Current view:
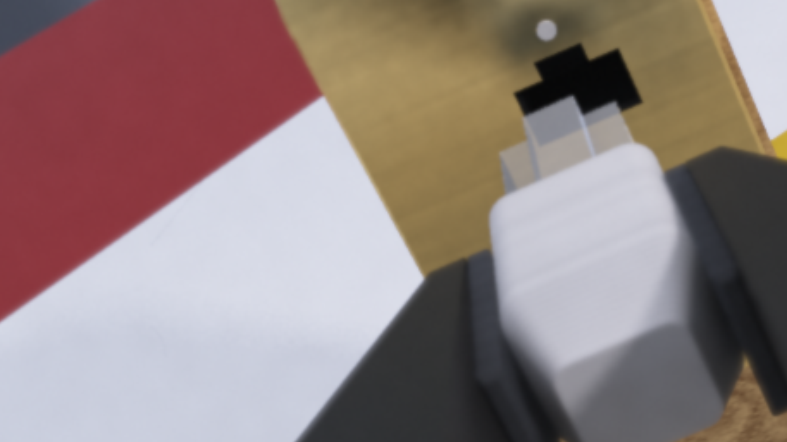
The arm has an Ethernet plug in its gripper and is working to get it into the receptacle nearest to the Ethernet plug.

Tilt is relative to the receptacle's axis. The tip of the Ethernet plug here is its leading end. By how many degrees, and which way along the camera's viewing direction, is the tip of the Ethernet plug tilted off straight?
3° away from the camera
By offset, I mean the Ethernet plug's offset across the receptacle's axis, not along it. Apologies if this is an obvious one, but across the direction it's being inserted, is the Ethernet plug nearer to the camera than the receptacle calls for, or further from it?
nearer
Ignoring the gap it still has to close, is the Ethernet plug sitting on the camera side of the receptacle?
Yes
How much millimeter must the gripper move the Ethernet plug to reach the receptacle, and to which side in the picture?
2 mm to the right
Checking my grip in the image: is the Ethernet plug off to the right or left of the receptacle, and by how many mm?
Left, 2 mm
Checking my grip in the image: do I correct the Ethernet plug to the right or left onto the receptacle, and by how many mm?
Right, 2 mm
